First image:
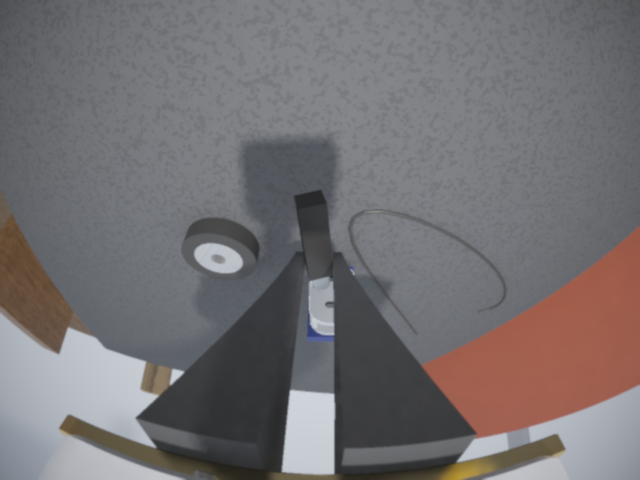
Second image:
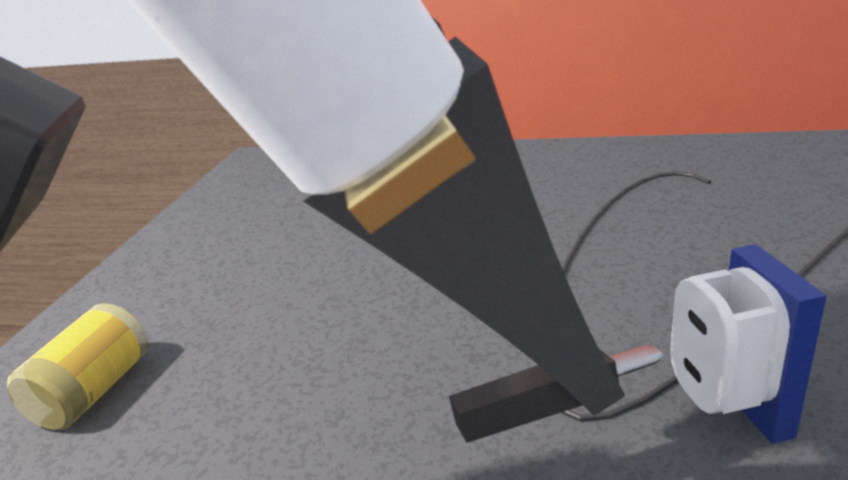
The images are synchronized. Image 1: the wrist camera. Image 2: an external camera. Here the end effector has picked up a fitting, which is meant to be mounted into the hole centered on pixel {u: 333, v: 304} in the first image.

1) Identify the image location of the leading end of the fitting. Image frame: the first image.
[322, 288]
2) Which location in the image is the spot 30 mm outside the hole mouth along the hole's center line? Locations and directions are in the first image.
[335, 278]
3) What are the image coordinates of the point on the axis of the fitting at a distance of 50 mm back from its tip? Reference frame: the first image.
[313, 222]
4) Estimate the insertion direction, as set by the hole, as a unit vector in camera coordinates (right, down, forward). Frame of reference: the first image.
[0.01, 0.63, 0.77]
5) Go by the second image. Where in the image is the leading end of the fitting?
[656, 352]
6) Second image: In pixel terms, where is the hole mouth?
[697, 322]
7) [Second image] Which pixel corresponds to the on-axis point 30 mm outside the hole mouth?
[605, 342]
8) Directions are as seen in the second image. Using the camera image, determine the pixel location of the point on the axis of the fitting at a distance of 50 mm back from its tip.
[500, 404]
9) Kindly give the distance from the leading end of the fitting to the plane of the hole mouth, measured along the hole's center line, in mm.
17.1 mm
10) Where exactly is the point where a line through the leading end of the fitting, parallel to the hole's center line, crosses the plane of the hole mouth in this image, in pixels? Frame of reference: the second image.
[710, 340]
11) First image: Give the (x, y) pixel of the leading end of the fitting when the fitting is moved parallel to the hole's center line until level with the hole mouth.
[322, 302]
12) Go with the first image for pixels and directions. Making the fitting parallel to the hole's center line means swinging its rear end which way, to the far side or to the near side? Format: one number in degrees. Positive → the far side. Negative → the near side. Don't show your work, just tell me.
-3
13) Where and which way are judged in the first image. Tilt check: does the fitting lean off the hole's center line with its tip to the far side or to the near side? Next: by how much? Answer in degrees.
Near side, 3°
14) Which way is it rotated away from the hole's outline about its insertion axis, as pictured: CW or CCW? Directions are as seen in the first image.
CCW
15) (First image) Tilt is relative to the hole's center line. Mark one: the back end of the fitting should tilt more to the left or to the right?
right
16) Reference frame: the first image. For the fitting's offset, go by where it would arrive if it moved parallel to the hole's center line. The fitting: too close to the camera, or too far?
Too far
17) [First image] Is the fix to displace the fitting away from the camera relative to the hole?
No
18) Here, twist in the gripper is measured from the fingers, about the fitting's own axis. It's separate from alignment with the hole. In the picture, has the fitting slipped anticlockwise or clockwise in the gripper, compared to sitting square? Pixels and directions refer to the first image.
anticlockwise
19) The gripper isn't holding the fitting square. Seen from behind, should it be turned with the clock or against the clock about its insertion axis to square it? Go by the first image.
It should be turned with the clock.
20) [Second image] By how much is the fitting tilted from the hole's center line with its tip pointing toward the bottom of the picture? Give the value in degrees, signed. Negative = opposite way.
-6
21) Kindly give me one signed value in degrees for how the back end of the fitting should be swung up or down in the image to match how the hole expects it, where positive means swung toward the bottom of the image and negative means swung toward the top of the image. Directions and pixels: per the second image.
-6°
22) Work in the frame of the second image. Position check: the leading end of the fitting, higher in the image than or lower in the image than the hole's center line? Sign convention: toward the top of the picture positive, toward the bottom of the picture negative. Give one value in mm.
-6.0
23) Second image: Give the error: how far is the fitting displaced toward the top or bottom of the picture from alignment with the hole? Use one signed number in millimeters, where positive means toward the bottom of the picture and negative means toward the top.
+6.0 mm
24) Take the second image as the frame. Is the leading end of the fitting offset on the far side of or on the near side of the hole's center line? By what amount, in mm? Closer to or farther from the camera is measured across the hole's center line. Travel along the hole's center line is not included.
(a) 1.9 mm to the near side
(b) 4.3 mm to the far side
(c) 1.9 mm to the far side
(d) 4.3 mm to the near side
d
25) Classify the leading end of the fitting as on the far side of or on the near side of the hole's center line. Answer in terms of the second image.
Near side
